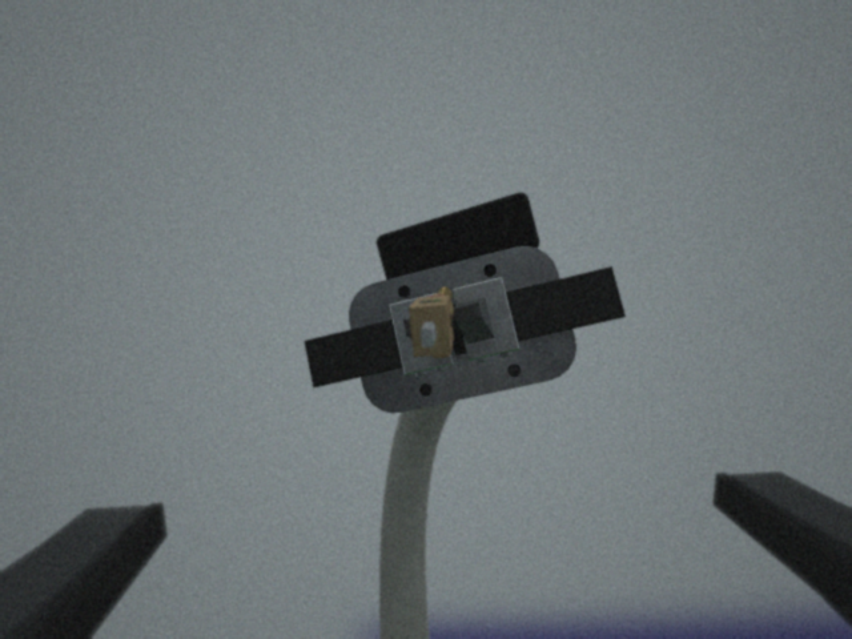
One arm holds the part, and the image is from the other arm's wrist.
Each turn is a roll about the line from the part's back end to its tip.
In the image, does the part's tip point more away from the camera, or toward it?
Toward
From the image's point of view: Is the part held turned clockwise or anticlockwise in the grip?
Clockwise
